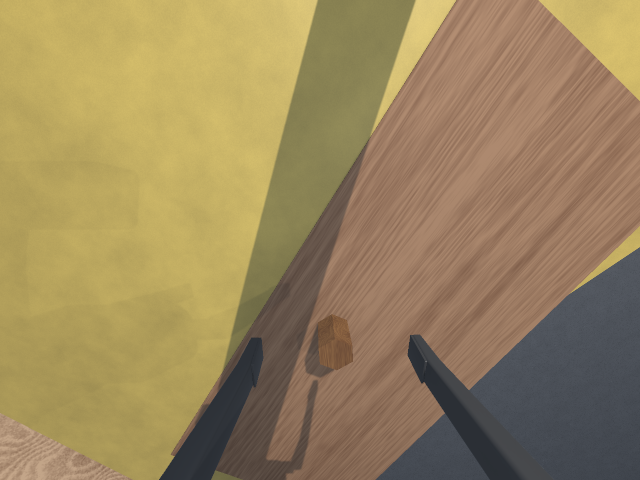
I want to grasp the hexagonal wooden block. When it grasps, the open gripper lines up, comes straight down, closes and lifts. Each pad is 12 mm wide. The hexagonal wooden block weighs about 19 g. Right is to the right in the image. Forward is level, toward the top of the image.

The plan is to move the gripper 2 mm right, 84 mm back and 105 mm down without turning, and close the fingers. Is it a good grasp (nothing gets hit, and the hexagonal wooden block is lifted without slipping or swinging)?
Yes
